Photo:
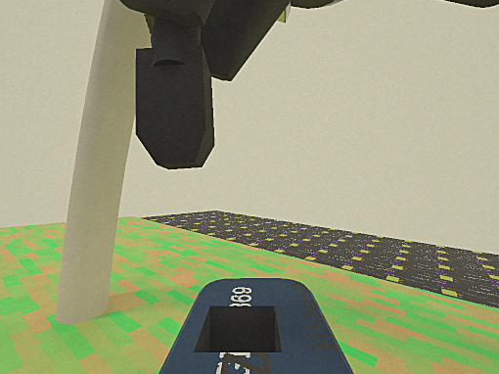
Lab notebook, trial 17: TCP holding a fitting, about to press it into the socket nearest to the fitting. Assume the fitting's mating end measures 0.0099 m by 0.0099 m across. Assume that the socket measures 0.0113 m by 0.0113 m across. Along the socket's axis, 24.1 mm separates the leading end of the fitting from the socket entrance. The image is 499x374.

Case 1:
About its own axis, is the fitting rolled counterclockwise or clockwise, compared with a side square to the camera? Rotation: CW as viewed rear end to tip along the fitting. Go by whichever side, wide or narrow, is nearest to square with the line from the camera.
clockwise
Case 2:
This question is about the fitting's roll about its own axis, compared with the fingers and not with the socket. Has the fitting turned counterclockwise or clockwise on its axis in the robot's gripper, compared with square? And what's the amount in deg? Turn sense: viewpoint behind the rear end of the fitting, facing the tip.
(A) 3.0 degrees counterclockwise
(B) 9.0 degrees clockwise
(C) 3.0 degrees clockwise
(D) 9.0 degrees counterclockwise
D
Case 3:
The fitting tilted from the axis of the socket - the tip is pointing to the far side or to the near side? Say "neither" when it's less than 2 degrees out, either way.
near side
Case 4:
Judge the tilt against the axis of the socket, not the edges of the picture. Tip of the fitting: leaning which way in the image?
Right
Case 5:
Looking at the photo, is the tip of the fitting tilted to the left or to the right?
To the right.
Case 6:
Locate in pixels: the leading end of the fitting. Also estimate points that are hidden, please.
(181, 166)
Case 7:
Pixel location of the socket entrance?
(240, 325)
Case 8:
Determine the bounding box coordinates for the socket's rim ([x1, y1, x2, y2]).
[193, 305, 282, 352]
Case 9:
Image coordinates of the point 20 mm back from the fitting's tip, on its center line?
(178, 52)
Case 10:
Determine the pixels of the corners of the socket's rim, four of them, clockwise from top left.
(210, 305), (274, 305), (282, 352), (193, 352)
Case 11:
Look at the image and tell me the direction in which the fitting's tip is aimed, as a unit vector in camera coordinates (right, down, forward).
[0.07, 0.98, -0.16]
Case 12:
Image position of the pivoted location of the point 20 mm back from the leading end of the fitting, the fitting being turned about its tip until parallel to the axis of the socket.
(183, 46)
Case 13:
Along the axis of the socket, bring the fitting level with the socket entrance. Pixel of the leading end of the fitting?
(177, 326)
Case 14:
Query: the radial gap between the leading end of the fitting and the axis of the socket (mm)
9 mm
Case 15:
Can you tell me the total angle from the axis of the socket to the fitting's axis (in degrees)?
5.8 degrees
